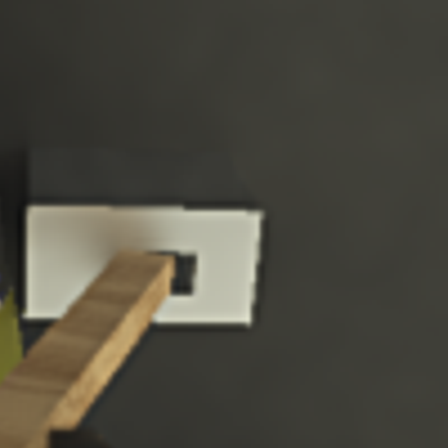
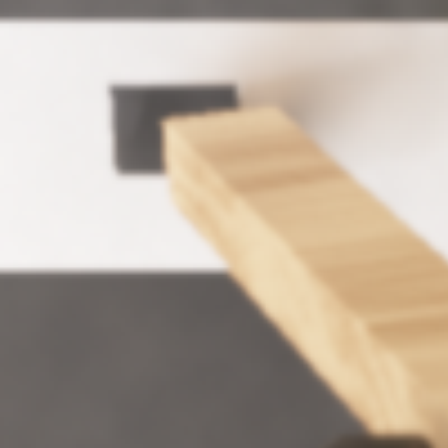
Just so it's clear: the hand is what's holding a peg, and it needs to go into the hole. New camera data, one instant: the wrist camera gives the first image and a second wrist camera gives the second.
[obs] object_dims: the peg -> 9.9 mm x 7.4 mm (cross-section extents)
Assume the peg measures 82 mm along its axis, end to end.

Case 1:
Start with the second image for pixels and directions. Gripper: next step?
Tilt the peg's back end 20.1° left and 8.5° away from the camera, pivoting on its tip. Shift the peg 4.3 mm left. Then slide it straight in.
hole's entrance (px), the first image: [166, 273]
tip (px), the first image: [146, 270]
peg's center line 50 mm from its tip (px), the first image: [51, 388]
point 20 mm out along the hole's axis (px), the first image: [178, 316]
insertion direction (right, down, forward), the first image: [0.03, -0.44, 0.90]
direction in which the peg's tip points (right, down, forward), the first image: [0.40, -0.41, 0.82]
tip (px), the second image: [221, 153]
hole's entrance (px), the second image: [176, 131]
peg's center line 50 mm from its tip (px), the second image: [425, 356]
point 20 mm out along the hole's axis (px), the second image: [148, 210]
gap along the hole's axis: 2.0 mm
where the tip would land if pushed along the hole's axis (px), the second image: [223, 146]
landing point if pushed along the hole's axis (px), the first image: [145, 266]
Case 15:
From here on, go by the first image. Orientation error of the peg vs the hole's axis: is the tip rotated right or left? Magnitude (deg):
right, 21.0°
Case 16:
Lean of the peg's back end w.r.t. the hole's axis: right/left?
left
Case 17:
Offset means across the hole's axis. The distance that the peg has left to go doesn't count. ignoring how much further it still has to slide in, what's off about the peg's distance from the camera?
it's too close
